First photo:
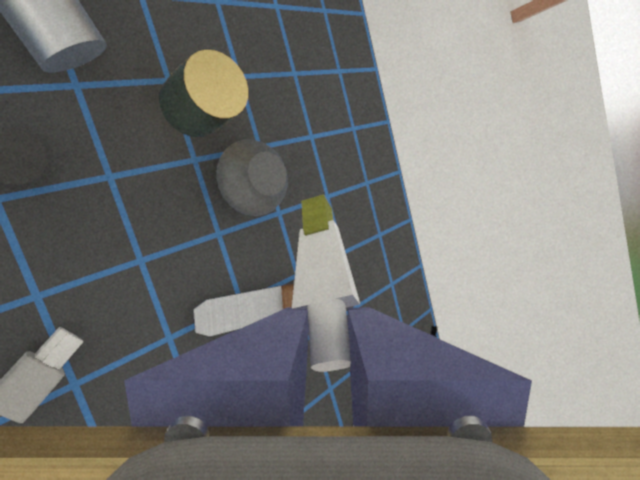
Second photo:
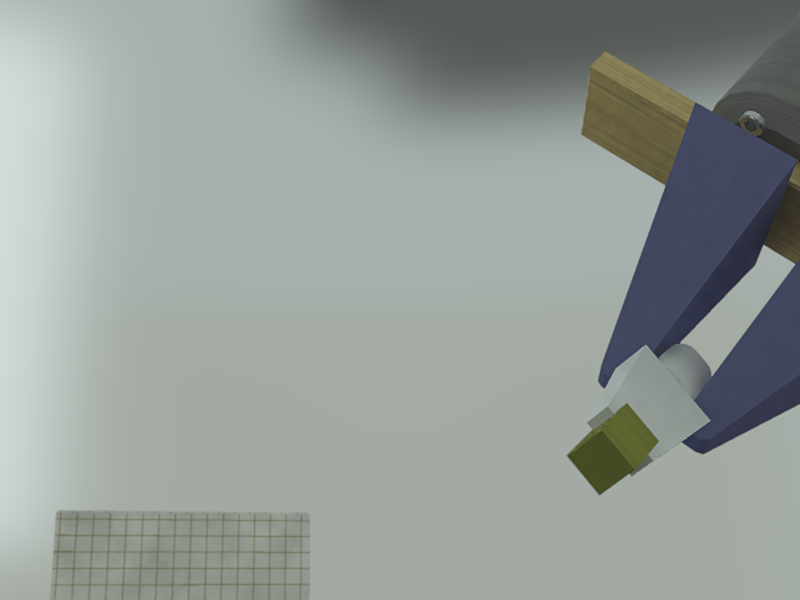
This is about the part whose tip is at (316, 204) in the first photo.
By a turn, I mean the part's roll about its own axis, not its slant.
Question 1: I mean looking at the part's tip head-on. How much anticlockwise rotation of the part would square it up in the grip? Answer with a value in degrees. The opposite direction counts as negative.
19.3
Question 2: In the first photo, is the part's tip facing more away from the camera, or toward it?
Away
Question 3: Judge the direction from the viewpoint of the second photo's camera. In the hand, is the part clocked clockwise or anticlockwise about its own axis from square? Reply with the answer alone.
Clockwise
